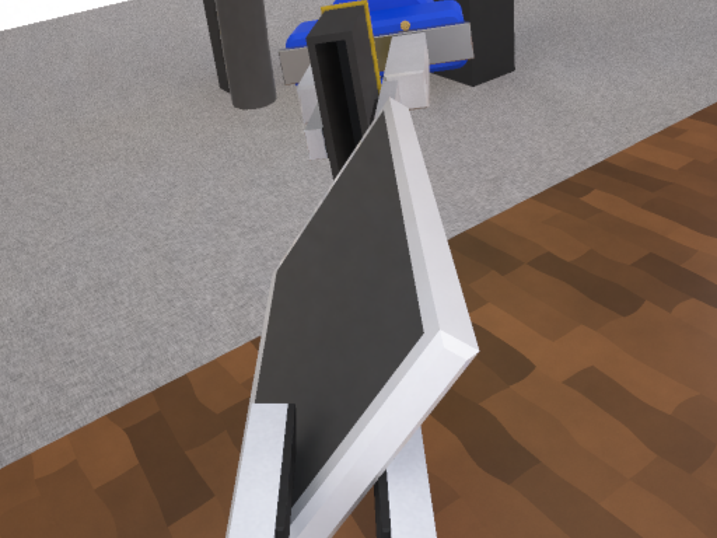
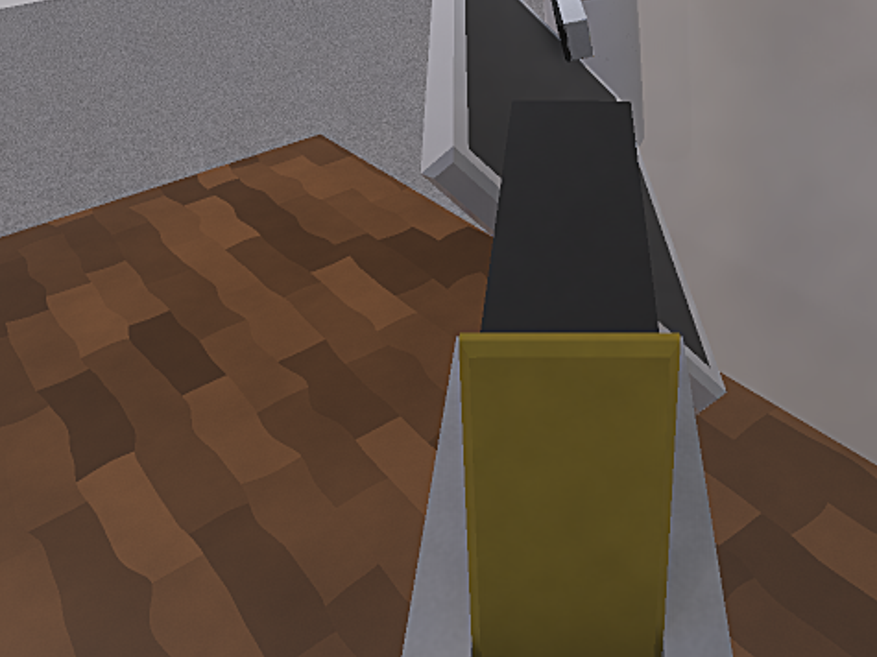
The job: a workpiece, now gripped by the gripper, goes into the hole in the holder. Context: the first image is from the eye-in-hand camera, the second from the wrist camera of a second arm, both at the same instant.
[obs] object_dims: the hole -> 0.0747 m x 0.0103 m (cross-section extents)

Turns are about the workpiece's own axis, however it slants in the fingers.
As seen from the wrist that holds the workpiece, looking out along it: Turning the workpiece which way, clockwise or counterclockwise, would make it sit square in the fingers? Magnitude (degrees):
counterclockwise, 31°

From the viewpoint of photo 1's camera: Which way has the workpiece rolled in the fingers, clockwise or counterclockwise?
clockwise

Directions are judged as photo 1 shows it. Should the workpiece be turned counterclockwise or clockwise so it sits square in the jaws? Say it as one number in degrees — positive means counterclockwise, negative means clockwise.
+31

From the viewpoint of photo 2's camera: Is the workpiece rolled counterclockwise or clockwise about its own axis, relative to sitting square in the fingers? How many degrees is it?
counterclockwise, 31°
